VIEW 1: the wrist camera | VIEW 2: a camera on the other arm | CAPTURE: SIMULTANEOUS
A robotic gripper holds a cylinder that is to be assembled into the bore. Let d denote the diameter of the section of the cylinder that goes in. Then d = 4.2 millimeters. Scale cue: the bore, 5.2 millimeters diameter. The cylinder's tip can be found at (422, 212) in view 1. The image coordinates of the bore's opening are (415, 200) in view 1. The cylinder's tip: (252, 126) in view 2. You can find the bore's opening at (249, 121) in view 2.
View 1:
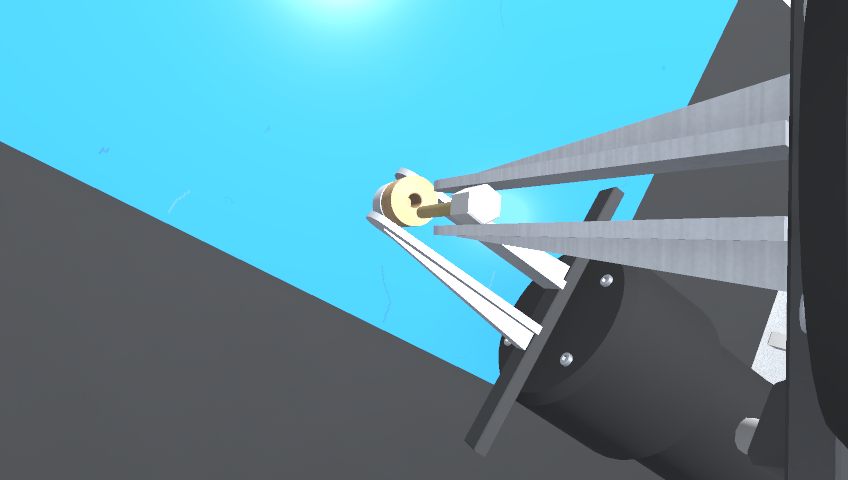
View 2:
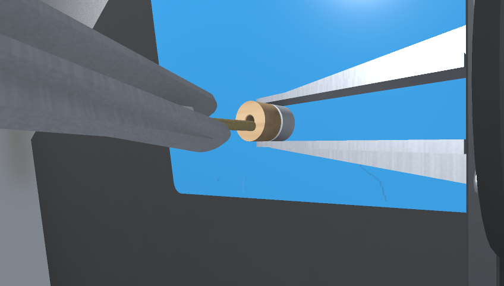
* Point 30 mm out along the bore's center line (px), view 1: (454, 192)
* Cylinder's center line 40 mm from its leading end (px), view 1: (481, 204)
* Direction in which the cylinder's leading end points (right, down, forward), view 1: [-0.39, -0.01, 0.92]
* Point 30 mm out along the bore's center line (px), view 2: (191, 116)
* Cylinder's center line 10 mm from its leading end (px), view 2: (235, 125)
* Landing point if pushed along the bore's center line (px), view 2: (255, 126)
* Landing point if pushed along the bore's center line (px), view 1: (419, 212)
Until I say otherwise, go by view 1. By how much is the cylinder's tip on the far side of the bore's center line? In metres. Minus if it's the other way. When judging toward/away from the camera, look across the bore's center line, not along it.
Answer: +0.0008
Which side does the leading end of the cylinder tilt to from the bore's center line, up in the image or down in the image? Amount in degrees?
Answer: 0°
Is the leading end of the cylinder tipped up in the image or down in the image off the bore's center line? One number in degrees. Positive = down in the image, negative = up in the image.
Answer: 0
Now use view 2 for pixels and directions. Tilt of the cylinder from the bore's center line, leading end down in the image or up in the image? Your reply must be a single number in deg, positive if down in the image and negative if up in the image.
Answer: 0
